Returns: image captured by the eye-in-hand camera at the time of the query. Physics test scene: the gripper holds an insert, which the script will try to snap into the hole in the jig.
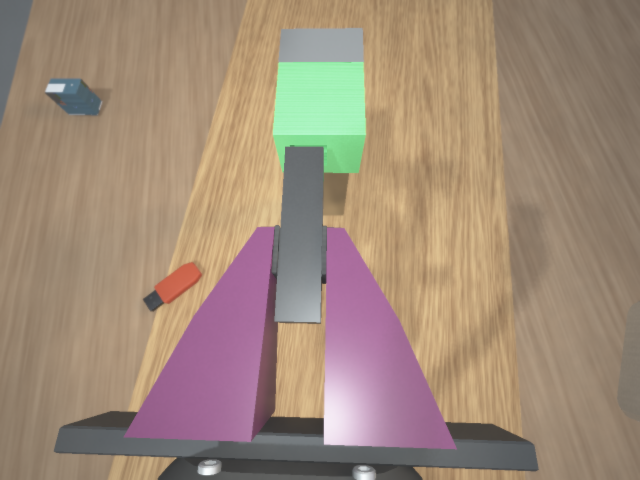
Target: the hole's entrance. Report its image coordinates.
(309, 155)

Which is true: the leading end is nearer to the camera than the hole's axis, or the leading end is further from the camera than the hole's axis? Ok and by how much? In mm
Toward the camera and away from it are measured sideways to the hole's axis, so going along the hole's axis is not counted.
8 mm nearer

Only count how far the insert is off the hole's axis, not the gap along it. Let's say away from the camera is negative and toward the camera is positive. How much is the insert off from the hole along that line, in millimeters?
+8 mm

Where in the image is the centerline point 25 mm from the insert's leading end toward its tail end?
(303, 221)

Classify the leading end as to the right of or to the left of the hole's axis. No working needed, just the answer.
left

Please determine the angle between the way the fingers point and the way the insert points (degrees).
1.5

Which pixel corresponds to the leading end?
(305, 156)

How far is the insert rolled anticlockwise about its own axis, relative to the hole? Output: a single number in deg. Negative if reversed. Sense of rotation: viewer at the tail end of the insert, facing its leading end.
0.0

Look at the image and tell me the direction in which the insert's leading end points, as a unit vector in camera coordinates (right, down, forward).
[0.02, -0.95, 0.30]

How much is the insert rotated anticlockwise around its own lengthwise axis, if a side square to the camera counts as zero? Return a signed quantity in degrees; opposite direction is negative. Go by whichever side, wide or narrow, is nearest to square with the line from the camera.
+4.9

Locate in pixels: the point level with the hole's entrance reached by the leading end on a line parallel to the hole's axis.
(306, 143)

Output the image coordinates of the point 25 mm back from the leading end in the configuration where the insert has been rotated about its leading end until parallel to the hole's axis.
(303, 221)

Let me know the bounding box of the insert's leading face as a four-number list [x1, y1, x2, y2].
[285, 146, 324, 166]
